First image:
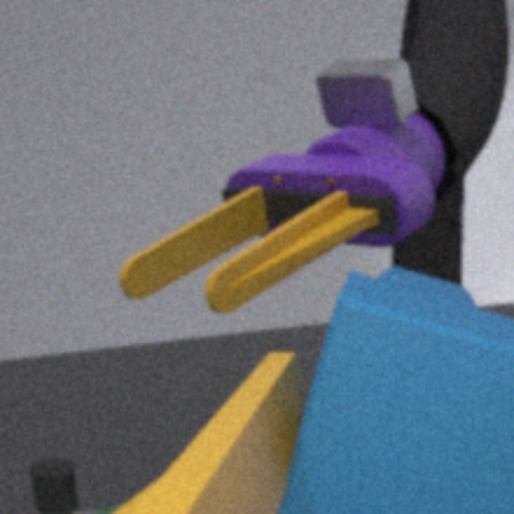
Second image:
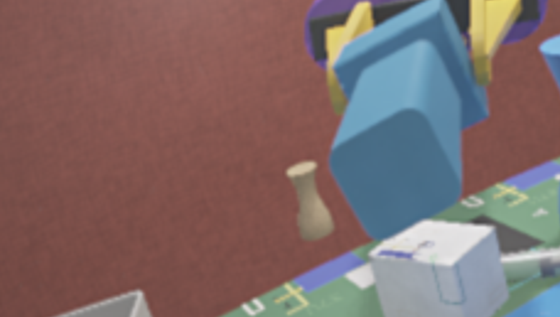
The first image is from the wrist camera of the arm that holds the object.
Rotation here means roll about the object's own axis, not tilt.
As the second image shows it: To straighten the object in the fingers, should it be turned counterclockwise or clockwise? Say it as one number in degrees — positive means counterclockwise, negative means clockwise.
-16.8
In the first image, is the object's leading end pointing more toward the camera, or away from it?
away
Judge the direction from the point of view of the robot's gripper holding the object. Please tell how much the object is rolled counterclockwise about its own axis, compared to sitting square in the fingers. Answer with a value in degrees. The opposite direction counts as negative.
-16.8
